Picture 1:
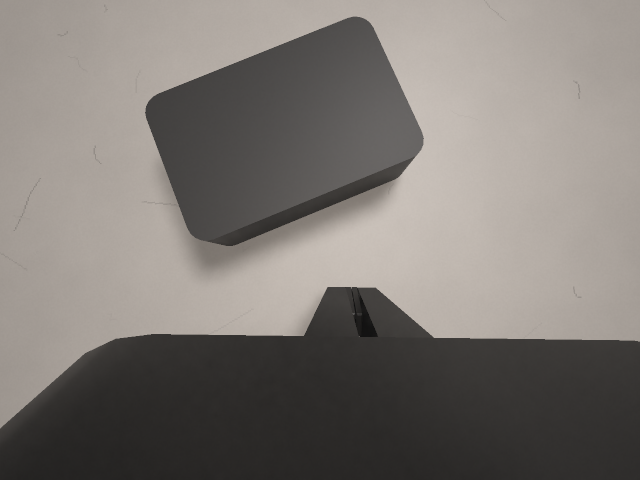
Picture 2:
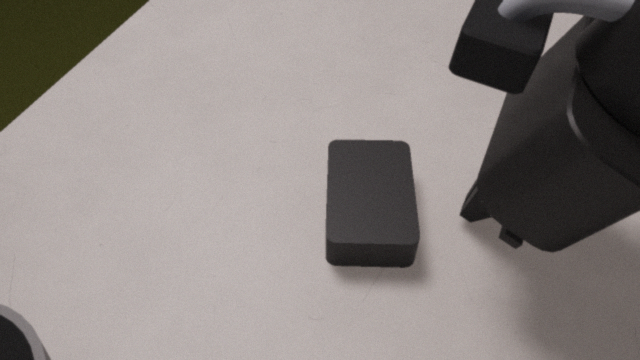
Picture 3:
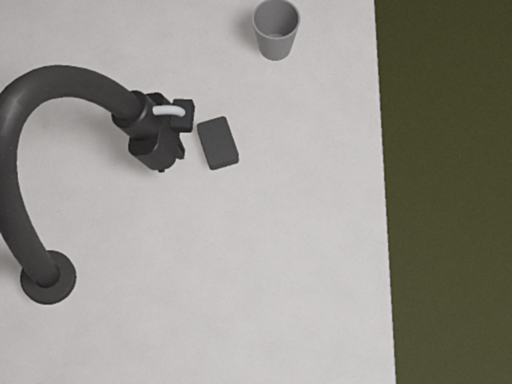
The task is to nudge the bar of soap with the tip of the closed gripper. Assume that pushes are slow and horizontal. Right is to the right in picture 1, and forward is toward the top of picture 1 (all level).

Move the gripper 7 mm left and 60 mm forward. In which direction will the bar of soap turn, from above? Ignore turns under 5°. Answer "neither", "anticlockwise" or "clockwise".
anticlockwise
